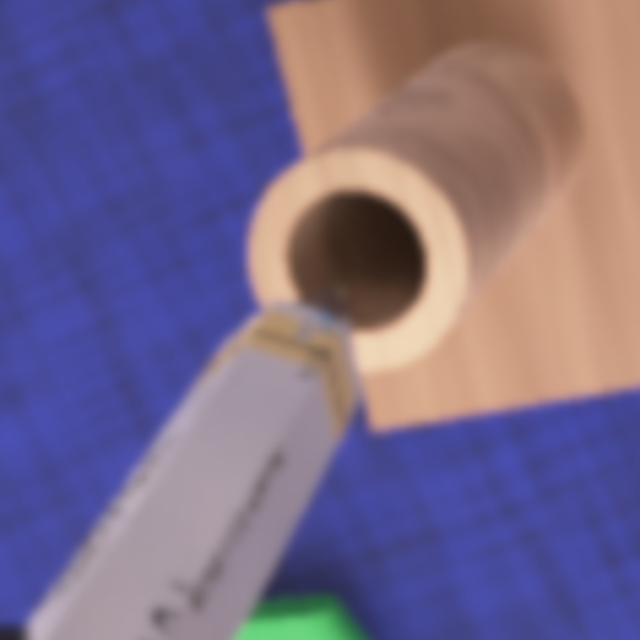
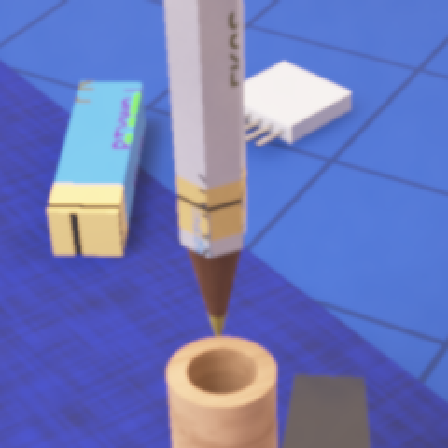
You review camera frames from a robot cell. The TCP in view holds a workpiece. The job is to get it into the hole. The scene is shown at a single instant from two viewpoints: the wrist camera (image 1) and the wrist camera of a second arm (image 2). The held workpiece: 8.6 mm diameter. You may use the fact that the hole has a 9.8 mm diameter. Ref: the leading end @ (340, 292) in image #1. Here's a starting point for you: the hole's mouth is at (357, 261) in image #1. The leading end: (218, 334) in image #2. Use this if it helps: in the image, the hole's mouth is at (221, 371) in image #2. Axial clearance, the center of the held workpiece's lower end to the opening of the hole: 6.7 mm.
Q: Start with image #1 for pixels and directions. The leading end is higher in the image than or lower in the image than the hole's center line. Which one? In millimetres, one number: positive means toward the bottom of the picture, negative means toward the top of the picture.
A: 0

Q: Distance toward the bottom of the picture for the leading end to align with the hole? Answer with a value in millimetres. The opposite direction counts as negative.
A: 0

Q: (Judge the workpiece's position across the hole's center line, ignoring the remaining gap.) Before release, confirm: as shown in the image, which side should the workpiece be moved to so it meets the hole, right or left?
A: Left

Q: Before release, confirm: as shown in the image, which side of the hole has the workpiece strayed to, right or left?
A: Right

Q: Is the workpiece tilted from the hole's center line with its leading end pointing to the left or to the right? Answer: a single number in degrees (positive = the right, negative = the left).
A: -6

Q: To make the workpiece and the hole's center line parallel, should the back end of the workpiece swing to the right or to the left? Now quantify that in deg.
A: 6° left
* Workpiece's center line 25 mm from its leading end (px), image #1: (268, 410)
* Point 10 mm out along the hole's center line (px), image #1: (316, 298)
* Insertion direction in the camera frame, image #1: [0.38, -0.32, 0.87]
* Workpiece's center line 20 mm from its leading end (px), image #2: (213, 212)
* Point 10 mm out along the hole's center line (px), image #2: (219, 311)
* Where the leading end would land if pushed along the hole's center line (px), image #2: (220, 374)
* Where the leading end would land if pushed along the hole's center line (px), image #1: (366, 267)

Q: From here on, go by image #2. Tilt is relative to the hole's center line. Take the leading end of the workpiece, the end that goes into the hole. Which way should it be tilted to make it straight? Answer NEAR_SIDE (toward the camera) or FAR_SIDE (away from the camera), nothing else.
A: NEAR_SIDE
